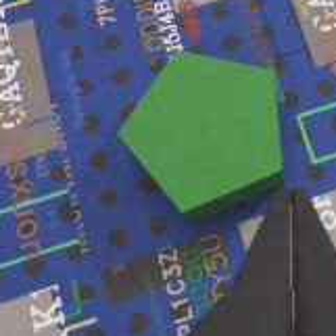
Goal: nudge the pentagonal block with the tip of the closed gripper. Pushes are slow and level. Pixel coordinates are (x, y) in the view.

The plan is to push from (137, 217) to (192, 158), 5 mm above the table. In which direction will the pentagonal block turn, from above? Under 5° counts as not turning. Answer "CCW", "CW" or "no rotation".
no rotation
